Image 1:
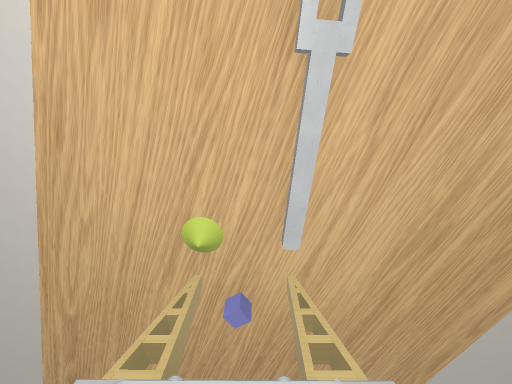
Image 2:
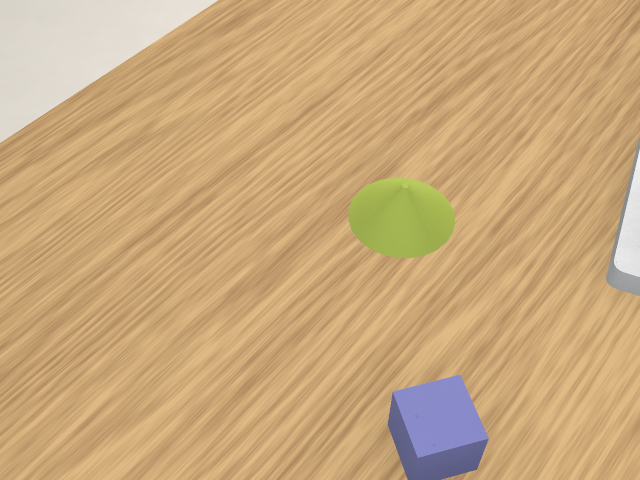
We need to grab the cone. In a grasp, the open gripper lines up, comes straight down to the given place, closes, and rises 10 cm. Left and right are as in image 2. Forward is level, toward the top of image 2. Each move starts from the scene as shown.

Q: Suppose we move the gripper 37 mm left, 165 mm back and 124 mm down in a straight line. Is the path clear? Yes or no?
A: No

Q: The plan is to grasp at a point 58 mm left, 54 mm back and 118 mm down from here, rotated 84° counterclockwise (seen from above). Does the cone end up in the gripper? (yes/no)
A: no
